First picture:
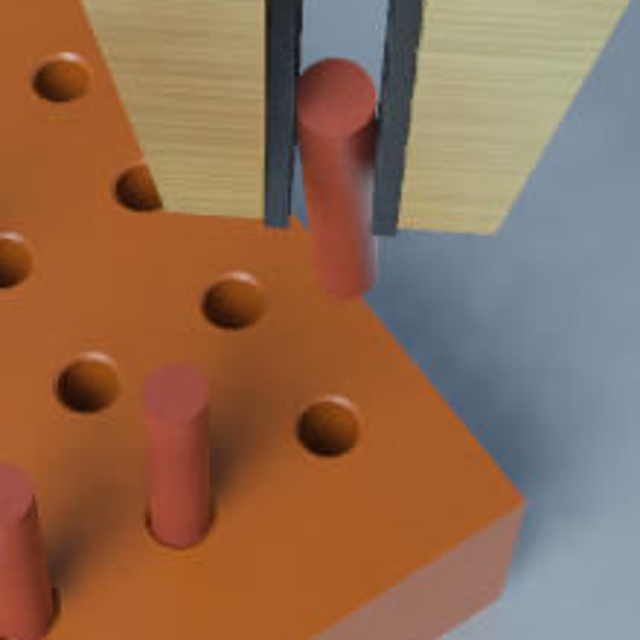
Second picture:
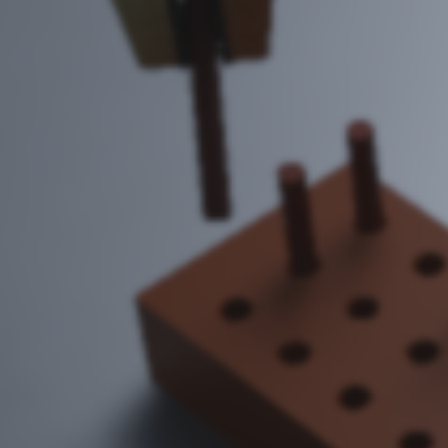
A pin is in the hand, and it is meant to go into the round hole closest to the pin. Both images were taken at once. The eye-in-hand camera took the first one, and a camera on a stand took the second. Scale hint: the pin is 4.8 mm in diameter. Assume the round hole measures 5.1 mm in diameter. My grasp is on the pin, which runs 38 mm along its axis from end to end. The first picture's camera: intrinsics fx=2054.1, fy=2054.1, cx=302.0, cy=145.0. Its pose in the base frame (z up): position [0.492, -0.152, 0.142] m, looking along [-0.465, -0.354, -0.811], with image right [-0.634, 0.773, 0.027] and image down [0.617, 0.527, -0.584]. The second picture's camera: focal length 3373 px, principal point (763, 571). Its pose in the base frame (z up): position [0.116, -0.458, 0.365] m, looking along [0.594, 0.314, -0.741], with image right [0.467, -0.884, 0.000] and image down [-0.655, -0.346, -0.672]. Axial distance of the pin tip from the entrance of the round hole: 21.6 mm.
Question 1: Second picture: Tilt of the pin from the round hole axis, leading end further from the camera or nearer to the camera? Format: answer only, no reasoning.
nearer
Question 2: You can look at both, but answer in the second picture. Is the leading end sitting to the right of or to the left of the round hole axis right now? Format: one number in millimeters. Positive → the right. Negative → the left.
-0.5
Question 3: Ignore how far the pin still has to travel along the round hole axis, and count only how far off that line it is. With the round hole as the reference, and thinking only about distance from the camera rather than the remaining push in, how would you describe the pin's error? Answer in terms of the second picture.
Closer to the camera than the target
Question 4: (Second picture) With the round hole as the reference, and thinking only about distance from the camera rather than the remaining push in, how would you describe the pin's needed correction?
Further from the camera
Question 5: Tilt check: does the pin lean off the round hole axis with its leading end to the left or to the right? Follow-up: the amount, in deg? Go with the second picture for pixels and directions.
3.8° left
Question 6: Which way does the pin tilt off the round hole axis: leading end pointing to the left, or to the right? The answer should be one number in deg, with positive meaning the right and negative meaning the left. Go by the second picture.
-3.8
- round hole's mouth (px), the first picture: (329, 426)
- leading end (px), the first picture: (346, 268)
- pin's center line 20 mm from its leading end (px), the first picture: (340, 189)
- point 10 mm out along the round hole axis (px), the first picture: (333, 366)
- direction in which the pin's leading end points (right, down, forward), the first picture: [0.04, 0.31, 0.95]
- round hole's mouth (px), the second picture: (235, 309)
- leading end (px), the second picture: (217, 216)
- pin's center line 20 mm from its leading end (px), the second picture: (207, 96)
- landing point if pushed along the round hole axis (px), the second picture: (233, 317)
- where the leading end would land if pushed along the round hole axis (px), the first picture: (334, 407)
